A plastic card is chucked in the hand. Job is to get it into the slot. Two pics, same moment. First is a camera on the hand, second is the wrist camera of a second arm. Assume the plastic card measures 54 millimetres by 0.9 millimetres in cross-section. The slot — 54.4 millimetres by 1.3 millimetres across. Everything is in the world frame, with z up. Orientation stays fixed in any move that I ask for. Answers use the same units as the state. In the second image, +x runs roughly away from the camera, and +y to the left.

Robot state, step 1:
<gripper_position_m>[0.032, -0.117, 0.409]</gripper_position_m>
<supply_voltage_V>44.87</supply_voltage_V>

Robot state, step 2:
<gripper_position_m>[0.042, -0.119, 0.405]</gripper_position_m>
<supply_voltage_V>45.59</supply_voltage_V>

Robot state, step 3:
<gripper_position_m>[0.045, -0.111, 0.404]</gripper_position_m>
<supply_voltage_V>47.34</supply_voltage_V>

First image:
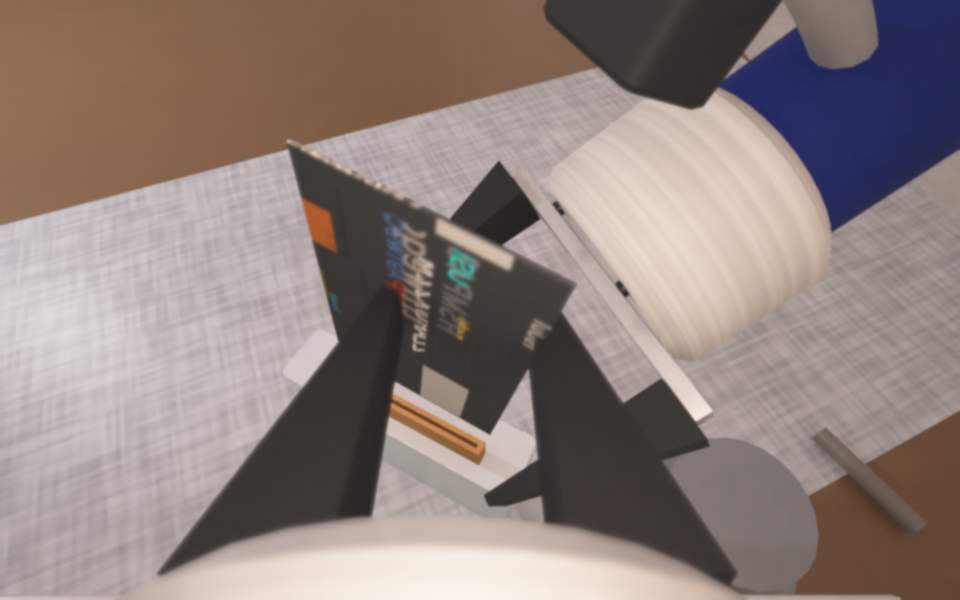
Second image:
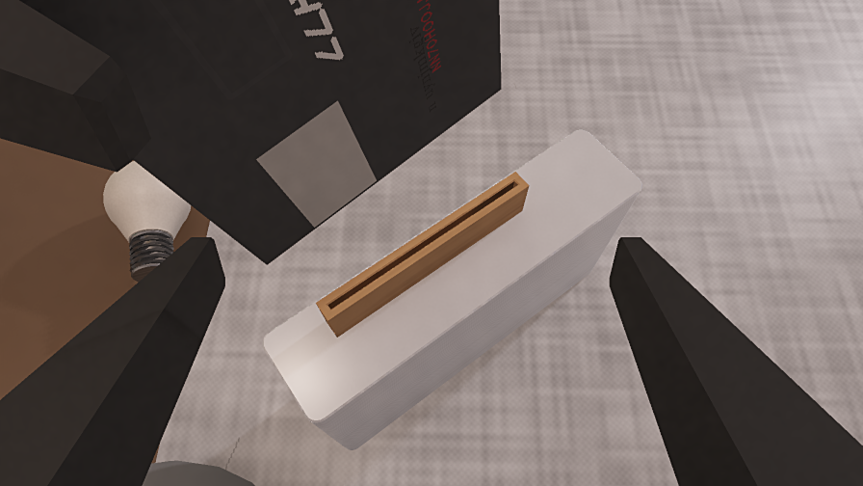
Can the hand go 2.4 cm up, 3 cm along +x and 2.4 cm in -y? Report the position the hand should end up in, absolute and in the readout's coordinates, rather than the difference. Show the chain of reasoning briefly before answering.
Now at [0.045, -0.111, 0.404]
Move by [0.030, -0.024, 0.024]
x: 0.045 + 0.030 = 0.075
y: -0.111 - 0.024 = -0.135
z: 0.404 + 0.024 = 0.428
Final answer: [0.075, -0.135, 0.428]
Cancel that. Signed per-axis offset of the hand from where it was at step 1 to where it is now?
[0.013, 0.006, -0.005]
